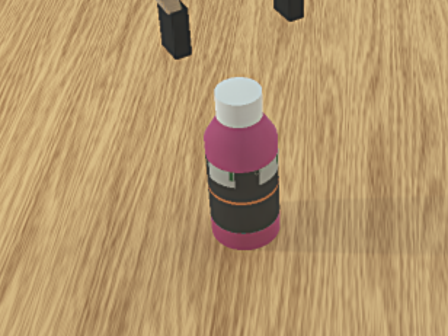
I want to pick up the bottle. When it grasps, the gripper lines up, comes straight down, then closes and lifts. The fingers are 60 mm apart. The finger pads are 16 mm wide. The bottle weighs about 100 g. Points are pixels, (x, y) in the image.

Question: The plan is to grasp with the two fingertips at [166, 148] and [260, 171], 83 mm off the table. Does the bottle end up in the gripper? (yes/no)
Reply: no
